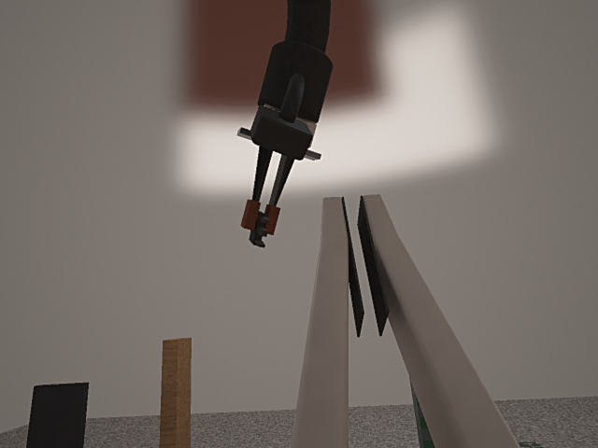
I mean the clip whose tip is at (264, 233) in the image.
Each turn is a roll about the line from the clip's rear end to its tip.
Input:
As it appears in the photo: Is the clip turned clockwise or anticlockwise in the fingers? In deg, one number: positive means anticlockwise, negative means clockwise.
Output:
5
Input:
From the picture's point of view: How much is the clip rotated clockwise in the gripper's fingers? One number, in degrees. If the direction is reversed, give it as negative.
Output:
-5
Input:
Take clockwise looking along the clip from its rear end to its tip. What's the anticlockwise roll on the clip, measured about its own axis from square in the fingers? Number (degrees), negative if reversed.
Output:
-5
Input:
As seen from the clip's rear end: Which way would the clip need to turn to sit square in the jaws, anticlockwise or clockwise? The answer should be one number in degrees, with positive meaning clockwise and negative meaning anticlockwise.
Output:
-5
